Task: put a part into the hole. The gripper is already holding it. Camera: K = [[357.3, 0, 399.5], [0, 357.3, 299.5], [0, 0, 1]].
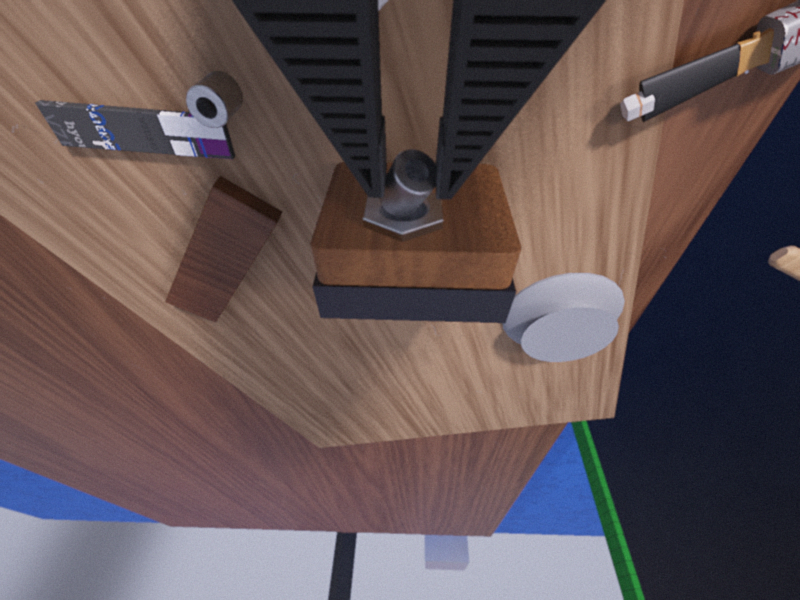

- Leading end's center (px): (399, 196)
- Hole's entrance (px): (403, 206)
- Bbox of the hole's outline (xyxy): [380, 193, 426, 219]
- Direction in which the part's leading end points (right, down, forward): [-0.31, 0.18, 0.93]
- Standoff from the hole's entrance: 5.1 mm
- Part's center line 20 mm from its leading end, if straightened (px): (399, 147)
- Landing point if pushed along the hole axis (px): (399, 207)
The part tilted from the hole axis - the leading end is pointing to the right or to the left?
Left
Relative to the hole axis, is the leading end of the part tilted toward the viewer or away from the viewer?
Away
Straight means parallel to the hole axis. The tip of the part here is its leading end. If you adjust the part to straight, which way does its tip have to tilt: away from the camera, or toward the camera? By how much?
Toward the camera, 32 degrees
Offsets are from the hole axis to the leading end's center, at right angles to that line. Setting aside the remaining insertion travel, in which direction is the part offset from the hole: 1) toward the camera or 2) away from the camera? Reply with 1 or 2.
1
